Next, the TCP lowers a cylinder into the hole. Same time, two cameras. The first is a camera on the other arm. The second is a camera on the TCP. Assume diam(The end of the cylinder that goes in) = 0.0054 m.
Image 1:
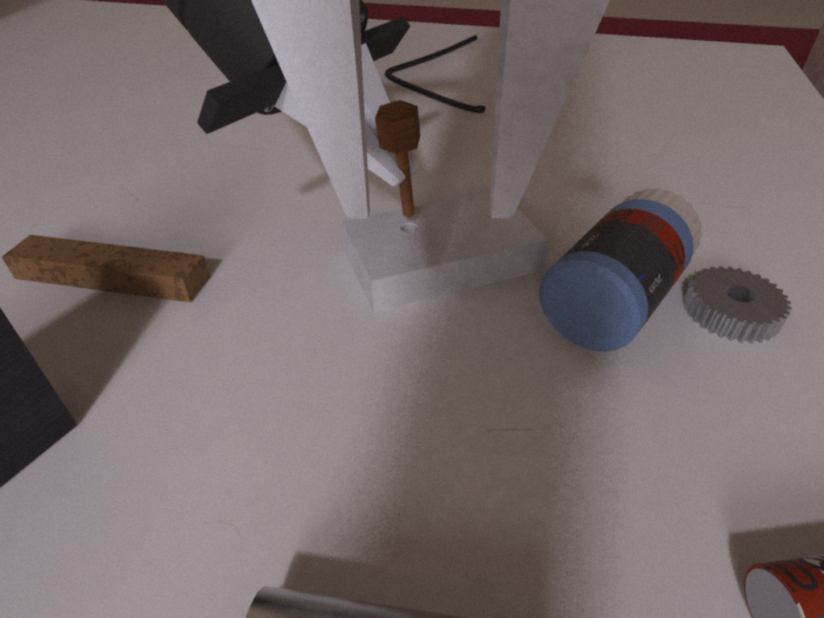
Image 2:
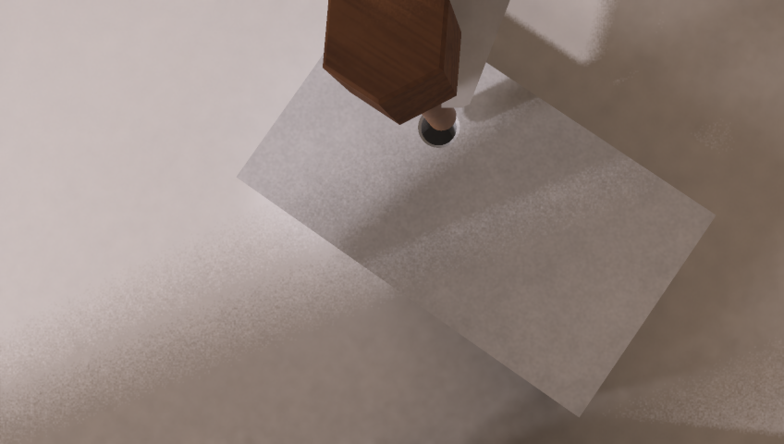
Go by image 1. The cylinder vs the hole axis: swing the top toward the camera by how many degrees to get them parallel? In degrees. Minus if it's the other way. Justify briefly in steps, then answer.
Bottom at (408, 214)
50 mm back along its center line: (396, 112)
If it were straight, that would be at (407, 103)
The difference has a component of 7.2 px toward the camera
At about 1.01 px/mm, that's 7.2 / 1.01 = 7.1 mm
Its top leans asin(7.1 / 50) = 8° that way, so its bottom points away from the camera
Answer: -8
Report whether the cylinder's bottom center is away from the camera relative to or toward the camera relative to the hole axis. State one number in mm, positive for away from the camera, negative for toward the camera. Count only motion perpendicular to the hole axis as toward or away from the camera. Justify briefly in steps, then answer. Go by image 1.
Bottom at (408, 214), hole at (409, 227)
Gap along the axis ≈ 6.6 mm
Pushed straight in, it lands at (409, 226)
Its miss has a component of 0.9 px away from the camera
Scale that way ≈ 1.21 px/mm
Offset = 0.9 / 1.21 = 0.7 mm
Answer: 0.7
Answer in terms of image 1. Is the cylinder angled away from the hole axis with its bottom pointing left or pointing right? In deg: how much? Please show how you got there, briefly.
Bottom at (408, 214)
50 mm back along its center line: (396, 112)
If it were straight, that would be at (407, 103)
The difference has a component of 11.4 px left
At about 2.6 px/mm, that's 11.4 / 2.6 = 4.4 mm
Its top leans asin(4.4 / 50) = 5° that way, so its bottom points right
Answer: Right, 5°
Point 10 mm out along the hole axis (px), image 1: (409, 208)
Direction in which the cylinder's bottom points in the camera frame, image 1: [0.10, 0.65, 0.75]
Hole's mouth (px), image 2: (438, 127)
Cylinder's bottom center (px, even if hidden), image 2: (442, 116)
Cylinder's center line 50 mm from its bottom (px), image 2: (384, 33)
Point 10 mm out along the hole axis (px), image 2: (440, 116)
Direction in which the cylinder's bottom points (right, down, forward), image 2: [0.21, 0.06, 0.98]
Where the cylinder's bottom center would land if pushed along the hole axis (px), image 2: (441, 124)
